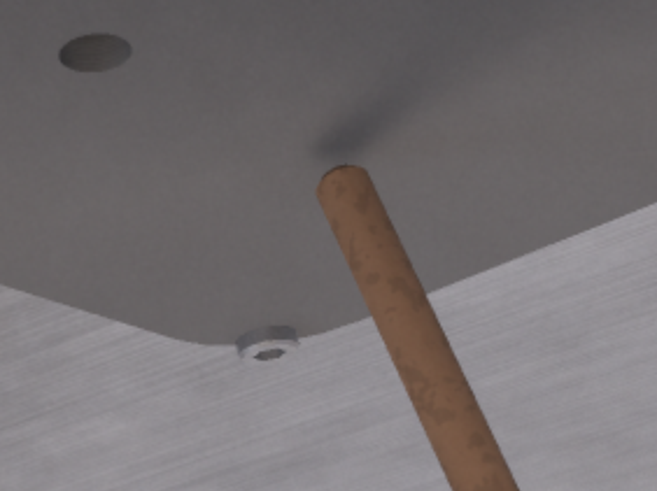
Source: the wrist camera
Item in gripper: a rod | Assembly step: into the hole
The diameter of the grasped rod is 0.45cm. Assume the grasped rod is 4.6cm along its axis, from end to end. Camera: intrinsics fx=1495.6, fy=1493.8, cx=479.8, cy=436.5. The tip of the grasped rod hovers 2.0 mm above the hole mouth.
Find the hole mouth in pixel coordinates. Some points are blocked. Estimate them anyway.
[95, 53]
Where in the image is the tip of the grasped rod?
[338, 176]
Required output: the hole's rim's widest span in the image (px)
73 px
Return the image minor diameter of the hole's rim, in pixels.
38 px
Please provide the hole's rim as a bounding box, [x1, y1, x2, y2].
[58, 33, 131, 72]
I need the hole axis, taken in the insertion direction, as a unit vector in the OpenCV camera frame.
[-0.23, -0.94, 0.25]
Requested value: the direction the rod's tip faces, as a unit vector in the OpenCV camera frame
[-0.40, -0.85, 0.33]
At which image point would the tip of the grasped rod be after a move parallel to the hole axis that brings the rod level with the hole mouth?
[333, 153]
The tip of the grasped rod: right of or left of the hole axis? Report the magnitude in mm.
Right, 15.3 mm
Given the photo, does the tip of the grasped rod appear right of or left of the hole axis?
Right
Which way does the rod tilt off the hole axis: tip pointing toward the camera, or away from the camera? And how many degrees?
Away, 7 degrees
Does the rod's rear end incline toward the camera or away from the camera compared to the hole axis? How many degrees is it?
Toward, 7 degrees
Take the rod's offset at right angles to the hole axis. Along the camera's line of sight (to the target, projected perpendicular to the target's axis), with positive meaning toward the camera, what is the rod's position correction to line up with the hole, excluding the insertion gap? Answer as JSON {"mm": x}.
{"mm": 20.8}
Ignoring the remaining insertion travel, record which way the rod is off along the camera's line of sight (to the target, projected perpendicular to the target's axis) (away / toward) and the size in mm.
Away, 20.8 mm
